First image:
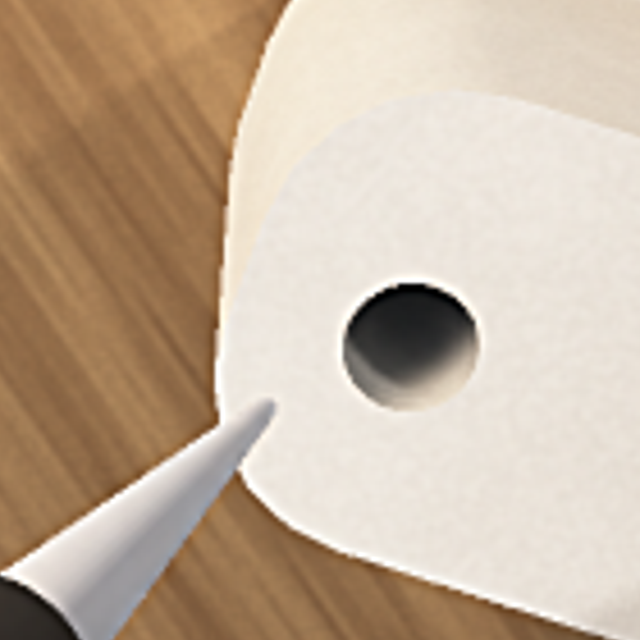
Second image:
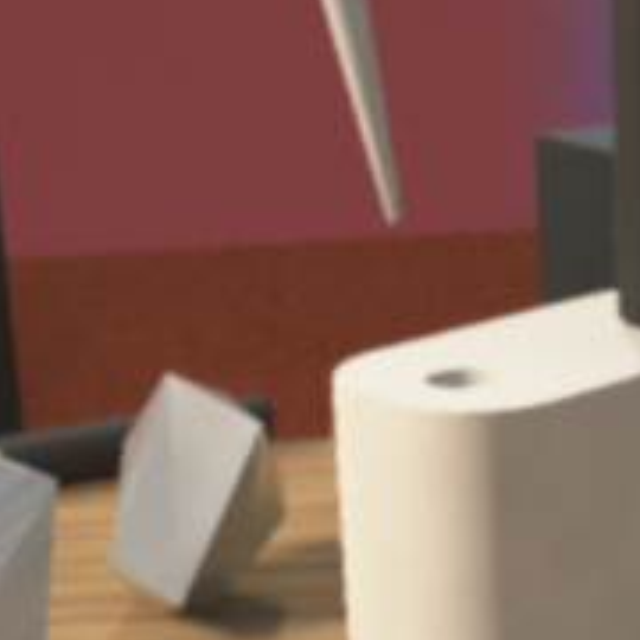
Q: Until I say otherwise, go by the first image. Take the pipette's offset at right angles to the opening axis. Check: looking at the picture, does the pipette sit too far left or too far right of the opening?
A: Too far left
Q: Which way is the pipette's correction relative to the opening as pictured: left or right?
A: Right
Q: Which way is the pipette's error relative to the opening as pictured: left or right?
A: Left
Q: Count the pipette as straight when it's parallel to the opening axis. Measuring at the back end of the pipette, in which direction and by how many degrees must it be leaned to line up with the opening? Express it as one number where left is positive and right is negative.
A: -13.6°
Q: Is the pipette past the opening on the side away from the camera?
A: No
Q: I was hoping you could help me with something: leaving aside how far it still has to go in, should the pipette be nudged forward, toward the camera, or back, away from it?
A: back
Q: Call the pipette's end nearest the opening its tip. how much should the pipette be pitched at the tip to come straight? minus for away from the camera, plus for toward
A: +3.1°
